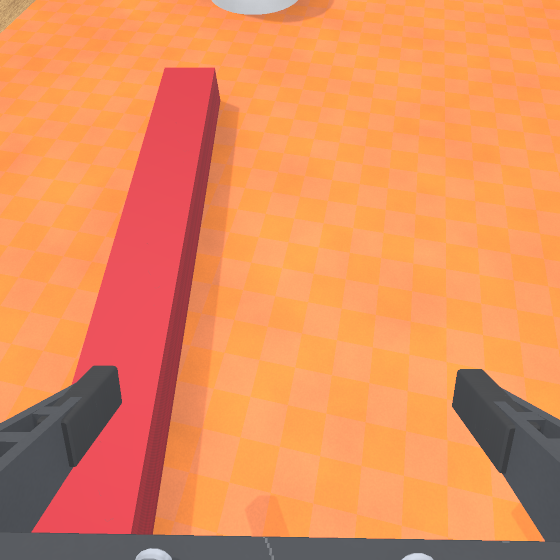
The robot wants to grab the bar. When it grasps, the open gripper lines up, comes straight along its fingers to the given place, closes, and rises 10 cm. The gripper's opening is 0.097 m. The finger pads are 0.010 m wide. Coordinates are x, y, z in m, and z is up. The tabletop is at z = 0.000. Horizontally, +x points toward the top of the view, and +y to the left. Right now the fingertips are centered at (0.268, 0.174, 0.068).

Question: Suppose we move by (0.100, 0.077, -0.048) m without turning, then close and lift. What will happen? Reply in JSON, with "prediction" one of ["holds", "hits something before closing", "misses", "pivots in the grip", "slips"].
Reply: {"prediction": "holds"}
